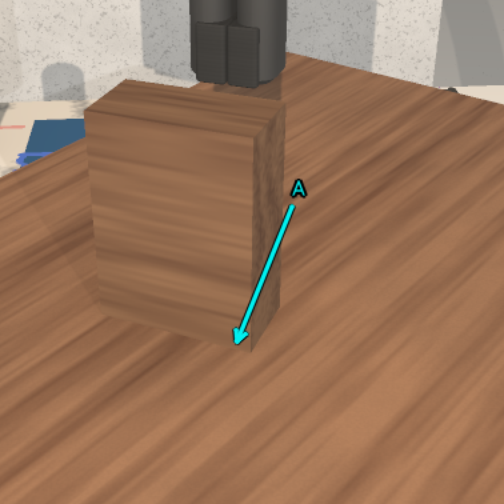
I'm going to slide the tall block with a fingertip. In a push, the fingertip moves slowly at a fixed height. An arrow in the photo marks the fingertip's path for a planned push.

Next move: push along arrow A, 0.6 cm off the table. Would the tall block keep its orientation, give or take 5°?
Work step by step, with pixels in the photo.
The push goes from (292, 206) to (237, 341).
In the photo, it goes mostly down.
The center of mass is at (187, 214). Projected to the push's height, it's at (189, 293).
The push's line passes right of the center of mass.
Pushing down, right of the center of mass, turns it clockwise.
Answer: No
